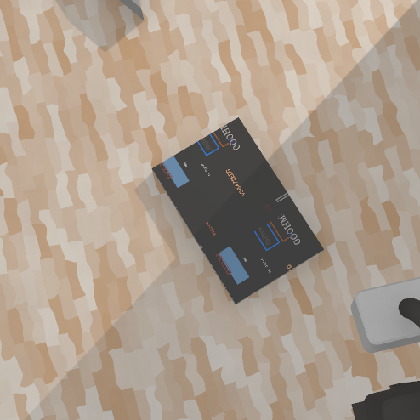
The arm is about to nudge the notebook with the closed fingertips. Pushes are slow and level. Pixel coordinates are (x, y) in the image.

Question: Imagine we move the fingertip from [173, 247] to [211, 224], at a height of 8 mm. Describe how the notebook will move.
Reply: It slides along with almost no turn.
